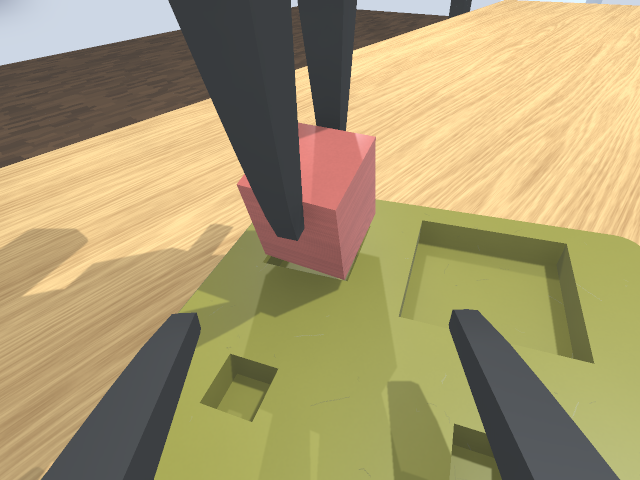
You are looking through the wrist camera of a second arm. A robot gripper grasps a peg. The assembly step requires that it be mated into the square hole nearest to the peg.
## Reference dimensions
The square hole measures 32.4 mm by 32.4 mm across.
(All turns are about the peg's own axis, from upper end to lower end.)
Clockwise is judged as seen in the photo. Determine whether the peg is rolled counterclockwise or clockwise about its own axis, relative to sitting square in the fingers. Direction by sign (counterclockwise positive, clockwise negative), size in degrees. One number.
-6
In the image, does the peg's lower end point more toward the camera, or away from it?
Away
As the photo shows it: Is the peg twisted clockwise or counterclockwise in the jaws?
Clockwise
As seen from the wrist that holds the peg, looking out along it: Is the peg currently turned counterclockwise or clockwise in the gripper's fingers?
Clockwise
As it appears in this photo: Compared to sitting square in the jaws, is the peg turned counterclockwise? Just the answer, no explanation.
No
